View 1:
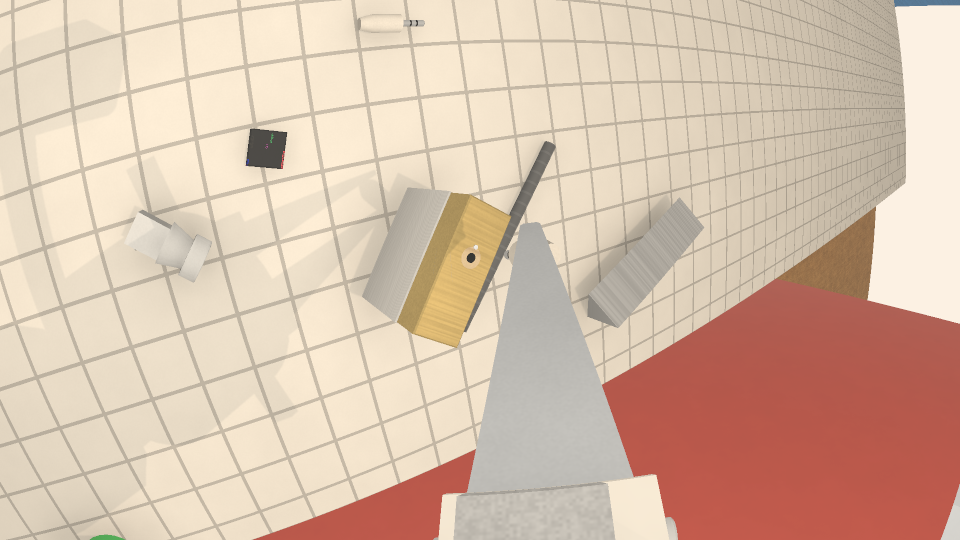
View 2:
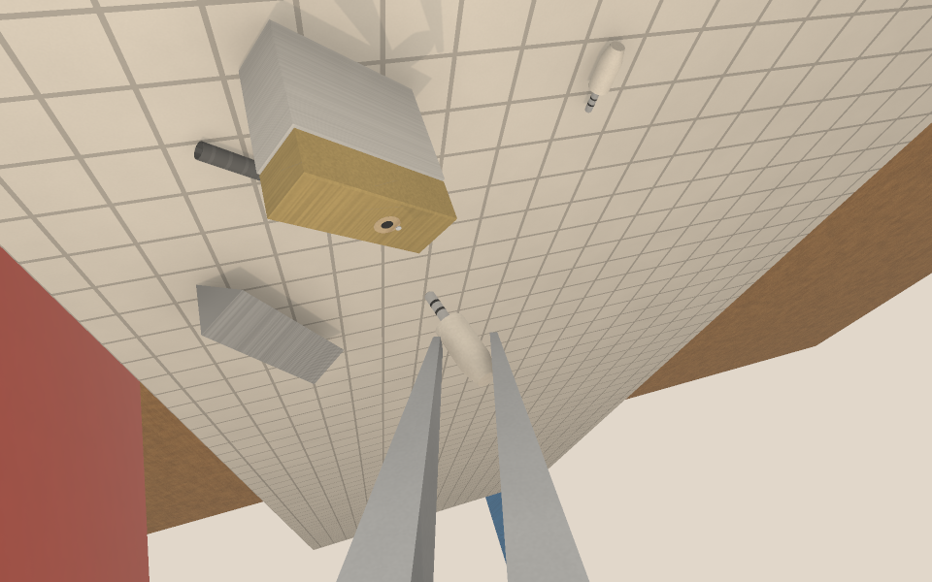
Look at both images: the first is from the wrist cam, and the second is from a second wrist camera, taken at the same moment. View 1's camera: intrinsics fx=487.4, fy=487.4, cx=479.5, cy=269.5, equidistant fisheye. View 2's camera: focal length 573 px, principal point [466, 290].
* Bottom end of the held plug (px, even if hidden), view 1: [507, 254]
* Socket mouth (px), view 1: [471, 257]
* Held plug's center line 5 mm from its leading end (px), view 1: [512, 254]
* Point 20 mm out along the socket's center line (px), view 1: [496, 266]
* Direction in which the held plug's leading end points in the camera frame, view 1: [-0.30, -0.03, 0.95]
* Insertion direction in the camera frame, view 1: [-0.51, -0.18, 0.84]
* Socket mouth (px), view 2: [387, 224]
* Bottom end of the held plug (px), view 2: [428, 294]
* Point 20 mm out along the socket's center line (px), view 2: [401, 273]
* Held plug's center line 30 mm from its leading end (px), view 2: [476, 362]
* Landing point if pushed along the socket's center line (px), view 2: [405, 220]
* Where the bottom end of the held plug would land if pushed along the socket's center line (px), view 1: [467, 243]
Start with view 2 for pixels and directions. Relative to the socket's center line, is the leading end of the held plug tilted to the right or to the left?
Left
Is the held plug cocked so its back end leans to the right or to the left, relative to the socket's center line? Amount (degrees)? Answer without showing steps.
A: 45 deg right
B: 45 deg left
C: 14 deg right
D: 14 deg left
C
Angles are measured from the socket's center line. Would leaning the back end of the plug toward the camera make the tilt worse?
Yes
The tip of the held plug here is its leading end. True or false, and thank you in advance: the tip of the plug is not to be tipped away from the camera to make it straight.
True
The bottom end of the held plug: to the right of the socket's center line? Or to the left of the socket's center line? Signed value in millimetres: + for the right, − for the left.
6.5
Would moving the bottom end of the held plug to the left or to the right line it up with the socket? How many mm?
Left, 6.5 mm
